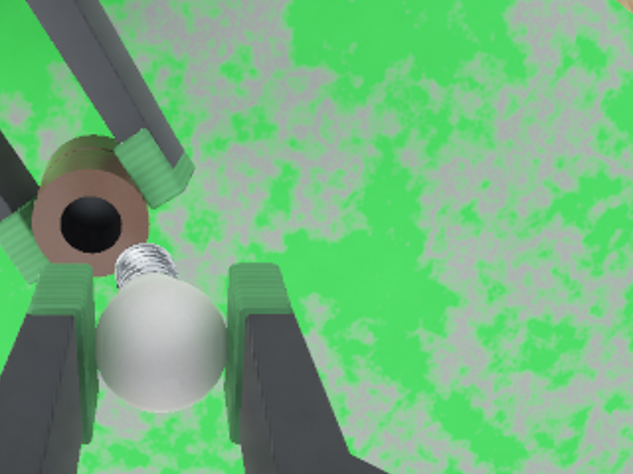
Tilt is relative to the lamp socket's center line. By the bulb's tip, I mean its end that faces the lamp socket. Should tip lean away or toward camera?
away

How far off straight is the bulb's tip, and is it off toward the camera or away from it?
3°, toward the camera

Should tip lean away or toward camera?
away

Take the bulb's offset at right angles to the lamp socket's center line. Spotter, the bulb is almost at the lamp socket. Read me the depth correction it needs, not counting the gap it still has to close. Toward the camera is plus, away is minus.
+3.1 mm

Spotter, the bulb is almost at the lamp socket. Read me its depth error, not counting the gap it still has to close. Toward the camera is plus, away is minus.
-3.1 mm

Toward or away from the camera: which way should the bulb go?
Toward the camera

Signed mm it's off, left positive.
-11.0 mm

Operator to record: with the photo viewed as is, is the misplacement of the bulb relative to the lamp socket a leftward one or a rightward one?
Rightward

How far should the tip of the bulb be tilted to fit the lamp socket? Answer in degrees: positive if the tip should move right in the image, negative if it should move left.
+6°

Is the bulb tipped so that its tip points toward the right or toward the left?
Its tip points toward the left.

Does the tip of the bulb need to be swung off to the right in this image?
Yes.
